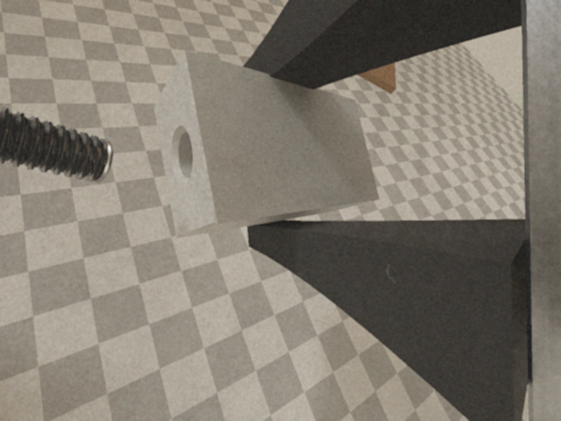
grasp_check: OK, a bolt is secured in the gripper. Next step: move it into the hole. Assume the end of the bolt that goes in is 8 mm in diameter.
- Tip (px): (103, 161)
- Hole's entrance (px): (181, 155)
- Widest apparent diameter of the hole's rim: 47 px
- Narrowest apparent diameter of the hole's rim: 17 px
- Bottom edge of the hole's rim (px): (182, 178)
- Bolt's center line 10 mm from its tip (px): (26, 141)
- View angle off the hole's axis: 70°
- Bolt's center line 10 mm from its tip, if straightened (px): (24, 160)
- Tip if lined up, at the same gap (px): (104, 152)
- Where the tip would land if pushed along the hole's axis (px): (178, 162)

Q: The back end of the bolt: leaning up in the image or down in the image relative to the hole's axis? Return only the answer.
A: Up

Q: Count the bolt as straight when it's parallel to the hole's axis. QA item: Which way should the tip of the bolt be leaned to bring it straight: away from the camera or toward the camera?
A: The tip should be leaned 13° toward the camera.

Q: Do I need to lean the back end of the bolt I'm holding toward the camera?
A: No.

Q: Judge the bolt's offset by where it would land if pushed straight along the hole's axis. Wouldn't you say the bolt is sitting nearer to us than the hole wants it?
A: No
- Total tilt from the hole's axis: 20°
